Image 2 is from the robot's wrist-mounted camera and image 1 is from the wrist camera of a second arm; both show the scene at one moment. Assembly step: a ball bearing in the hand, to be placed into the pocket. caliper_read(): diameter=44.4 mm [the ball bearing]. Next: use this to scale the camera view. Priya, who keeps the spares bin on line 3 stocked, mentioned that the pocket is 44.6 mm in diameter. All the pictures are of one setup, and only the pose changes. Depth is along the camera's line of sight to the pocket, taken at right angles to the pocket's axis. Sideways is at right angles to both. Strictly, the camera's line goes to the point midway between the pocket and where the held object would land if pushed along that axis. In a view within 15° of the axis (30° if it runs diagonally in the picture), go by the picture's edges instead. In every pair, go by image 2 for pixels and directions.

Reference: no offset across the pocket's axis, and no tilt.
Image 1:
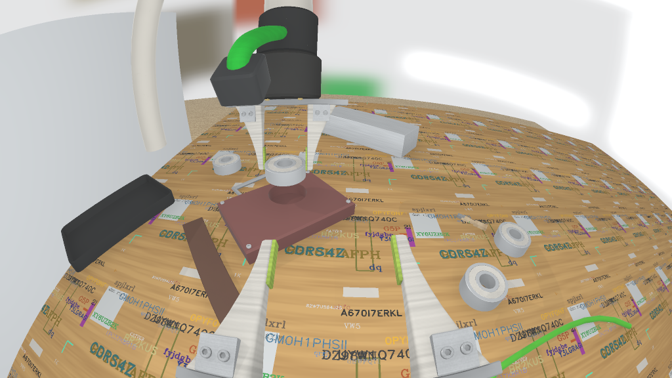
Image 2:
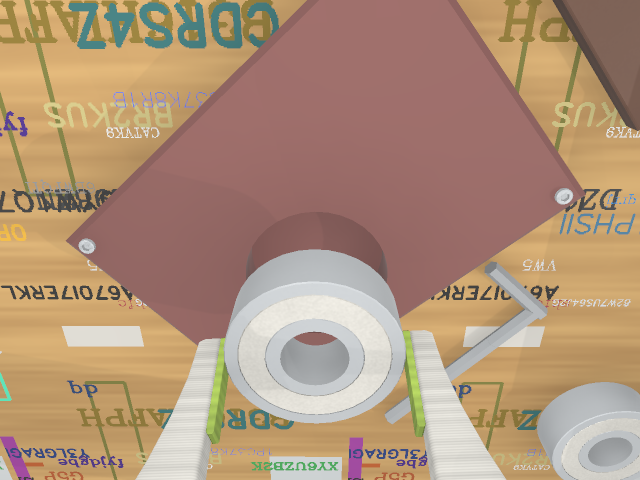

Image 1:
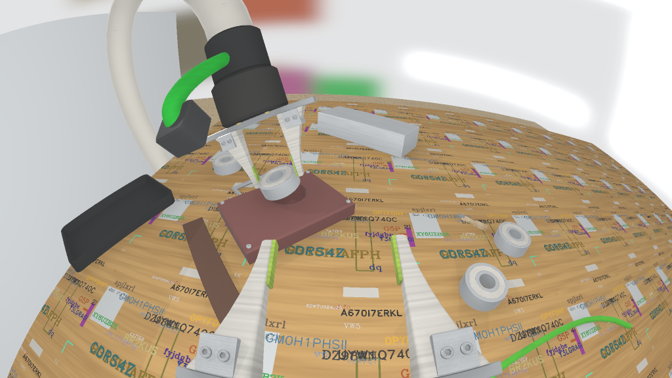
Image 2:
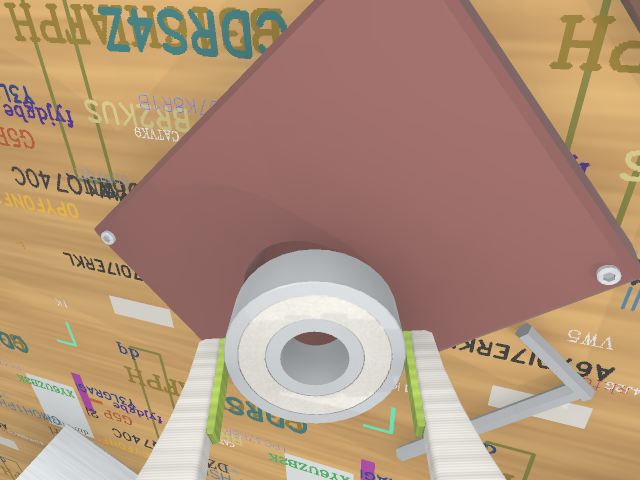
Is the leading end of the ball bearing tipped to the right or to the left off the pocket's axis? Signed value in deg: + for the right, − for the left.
-15
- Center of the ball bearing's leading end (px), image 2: (315,321)
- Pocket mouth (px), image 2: (311,305)
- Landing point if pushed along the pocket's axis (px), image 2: (327,298)

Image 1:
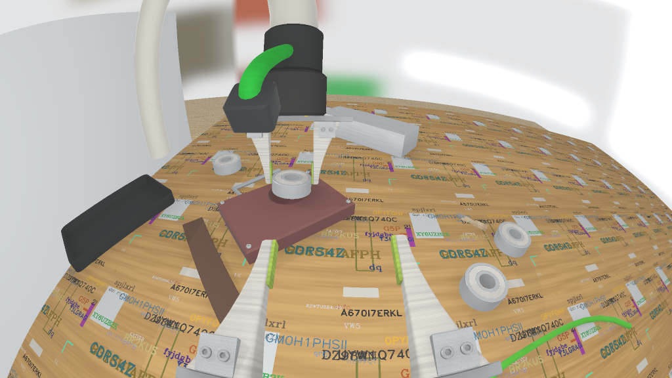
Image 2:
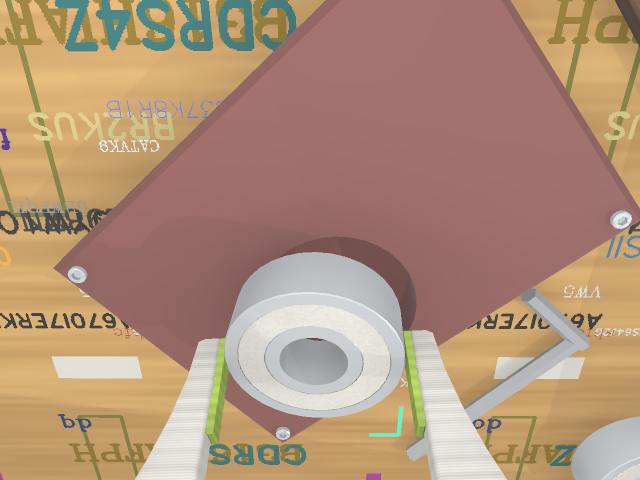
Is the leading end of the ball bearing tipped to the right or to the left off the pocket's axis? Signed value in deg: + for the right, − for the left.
4
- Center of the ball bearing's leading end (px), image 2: (318,318)
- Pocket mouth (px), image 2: (336,307)
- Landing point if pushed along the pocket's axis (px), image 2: (318,308)
